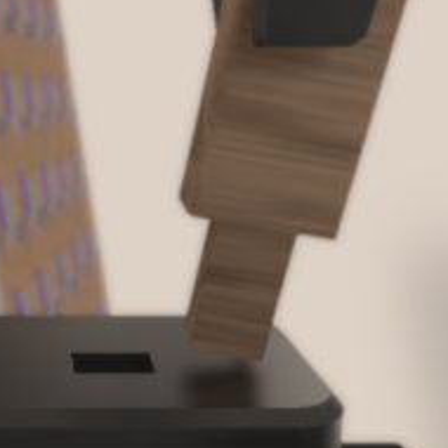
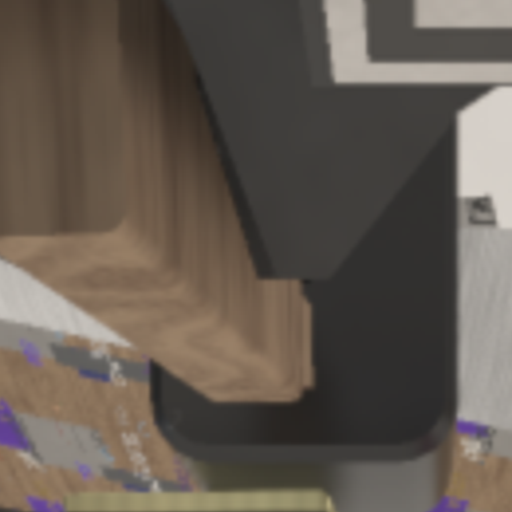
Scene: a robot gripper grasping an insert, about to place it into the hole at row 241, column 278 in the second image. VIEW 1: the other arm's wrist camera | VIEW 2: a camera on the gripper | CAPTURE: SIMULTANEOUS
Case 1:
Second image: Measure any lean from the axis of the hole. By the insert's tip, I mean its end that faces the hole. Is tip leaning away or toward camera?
away

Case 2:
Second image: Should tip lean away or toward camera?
toward

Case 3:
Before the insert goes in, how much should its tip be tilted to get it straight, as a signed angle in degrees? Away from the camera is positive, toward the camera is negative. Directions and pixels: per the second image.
-8°

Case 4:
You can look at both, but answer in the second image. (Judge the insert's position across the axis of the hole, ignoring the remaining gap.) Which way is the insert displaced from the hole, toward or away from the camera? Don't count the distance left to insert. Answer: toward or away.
toward

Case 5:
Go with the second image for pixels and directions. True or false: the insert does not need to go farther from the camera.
False

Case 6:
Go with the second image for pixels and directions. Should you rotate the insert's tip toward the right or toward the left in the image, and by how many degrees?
Toward the left, 7°

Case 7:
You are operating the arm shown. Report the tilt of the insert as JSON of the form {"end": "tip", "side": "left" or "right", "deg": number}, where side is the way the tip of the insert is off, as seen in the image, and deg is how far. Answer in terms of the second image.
{"end": "tip", "side": "right", "deg": 7}
